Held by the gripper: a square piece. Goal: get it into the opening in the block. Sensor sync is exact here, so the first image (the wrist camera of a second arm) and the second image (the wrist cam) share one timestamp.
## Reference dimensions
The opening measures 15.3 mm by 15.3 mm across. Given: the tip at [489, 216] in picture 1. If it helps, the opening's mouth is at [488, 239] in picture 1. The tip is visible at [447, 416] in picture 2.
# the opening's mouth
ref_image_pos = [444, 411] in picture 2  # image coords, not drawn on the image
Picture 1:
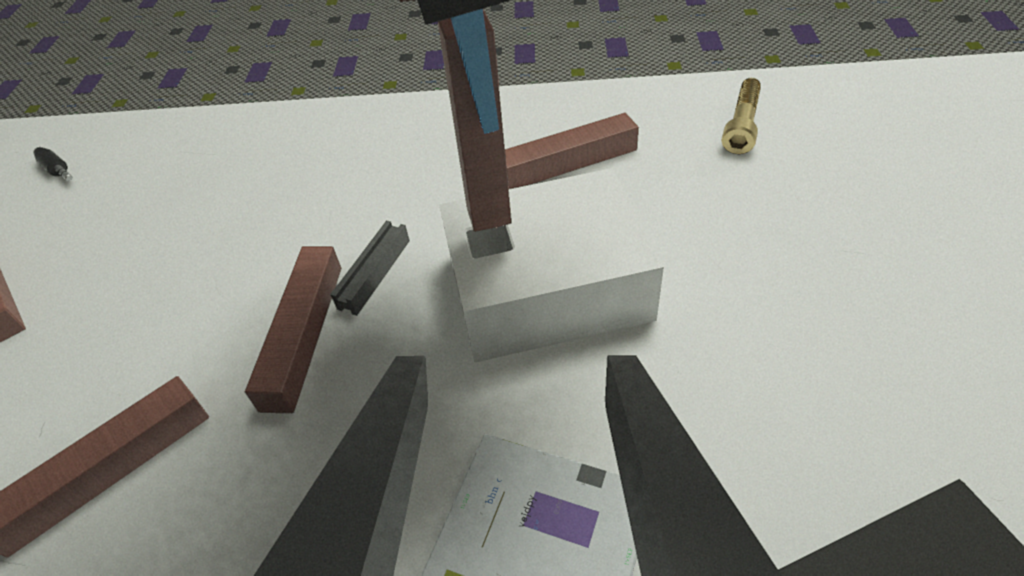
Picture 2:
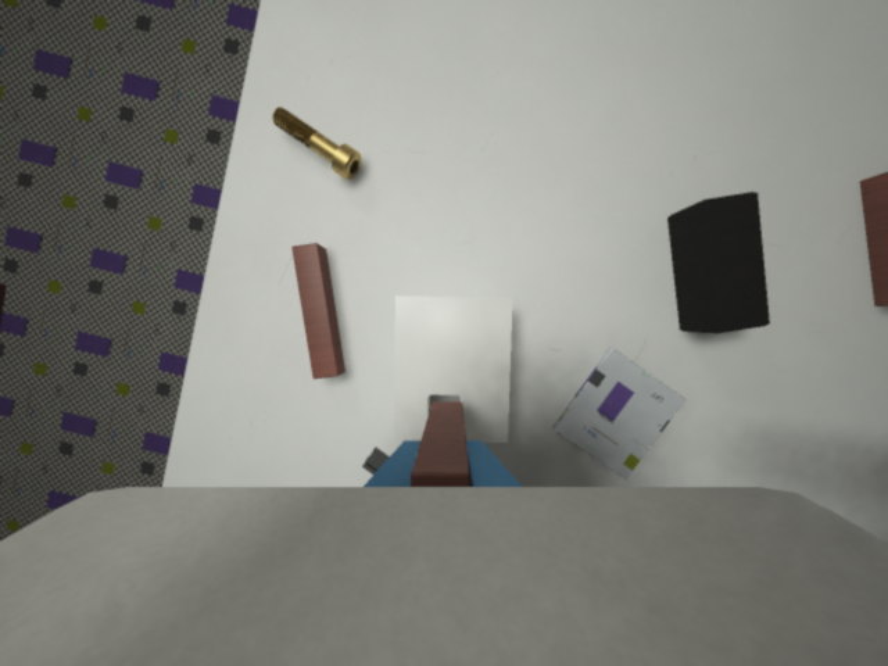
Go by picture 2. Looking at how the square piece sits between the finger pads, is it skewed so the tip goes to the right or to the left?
Right

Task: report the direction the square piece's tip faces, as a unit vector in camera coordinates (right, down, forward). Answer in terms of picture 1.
[0.07, 0.69, 0.72]

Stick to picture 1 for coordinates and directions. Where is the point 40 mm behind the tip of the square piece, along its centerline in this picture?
[476, 119]

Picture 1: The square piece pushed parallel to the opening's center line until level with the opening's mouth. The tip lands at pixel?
[492, 240]

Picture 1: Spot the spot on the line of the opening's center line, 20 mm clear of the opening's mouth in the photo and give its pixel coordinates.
[483, 198]

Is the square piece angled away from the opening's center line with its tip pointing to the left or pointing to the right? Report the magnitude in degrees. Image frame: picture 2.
Right, 2 deg

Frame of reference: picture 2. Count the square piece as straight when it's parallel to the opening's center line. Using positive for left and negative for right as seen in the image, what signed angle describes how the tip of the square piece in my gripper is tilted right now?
-2°

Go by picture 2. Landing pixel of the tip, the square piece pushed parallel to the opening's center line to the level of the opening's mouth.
[446, 409]

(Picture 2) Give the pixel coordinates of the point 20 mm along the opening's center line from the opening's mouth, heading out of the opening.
[444, 424]

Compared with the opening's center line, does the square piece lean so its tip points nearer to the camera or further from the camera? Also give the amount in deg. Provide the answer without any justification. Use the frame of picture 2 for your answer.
Further, 1 deg

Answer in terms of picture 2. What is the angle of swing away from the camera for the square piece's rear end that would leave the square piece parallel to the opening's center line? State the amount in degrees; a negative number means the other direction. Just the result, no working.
1

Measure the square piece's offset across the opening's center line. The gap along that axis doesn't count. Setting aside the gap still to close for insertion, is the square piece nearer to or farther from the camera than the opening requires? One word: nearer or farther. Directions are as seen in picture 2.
nearer

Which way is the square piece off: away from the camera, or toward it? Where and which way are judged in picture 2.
toward

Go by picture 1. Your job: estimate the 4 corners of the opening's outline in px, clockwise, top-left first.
[465, 229], [504, 221], [513, 248], [472, 257]

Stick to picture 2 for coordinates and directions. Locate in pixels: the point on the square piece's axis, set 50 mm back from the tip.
[443, 463]

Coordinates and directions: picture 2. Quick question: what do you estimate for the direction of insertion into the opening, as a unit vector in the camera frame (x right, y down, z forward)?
[0.00, -0.06, 1.00]

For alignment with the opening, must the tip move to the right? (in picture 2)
No

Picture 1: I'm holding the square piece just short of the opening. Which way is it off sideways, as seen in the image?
Right.

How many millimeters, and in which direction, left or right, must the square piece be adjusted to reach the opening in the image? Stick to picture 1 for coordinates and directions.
1.2 mm, left

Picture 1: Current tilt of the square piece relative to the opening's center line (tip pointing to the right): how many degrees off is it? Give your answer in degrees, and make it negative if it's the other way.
-1
